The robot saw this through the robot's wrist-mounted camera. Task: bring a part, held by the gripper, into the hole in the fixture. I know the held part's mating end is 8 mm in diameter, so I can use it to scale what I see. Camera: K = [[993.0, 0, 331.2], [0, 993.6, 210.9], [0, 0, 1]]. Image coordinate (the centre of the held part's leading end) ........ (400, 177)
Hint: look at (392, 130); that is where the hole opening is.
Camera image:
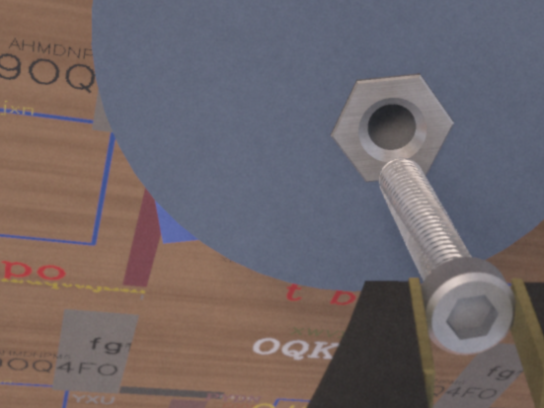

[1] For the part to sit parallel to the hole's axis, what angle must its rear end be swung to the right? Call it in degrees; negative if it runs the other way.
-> -6

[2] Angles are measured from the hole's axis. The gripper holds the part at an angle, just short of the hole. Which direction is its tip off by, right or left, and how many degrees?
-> Left, 6 degrees

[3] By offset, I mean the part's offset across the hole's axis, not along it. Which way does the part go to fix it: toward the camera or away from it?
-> Toward the camera, 3.6 mm.

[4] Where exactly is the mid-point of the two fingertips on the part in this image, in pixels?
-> (463, 299)

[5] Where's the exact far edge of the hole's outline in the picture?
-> (398, 152)

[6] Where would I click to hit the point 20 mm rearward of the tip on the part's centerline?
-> (424, 224)

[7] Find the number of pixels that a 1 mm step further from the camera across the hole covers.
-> 5.0

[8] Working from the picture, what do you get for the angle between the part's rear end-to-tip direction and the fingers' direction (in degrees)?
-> 7

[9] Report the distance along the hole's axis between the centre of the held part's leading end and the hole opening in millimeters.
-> 14.2 mm

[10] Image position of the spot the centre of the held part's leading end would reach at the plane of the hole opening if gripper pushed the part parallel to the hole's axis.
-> (392, 149)

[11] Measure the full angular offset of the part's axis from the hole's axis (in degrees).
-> 6
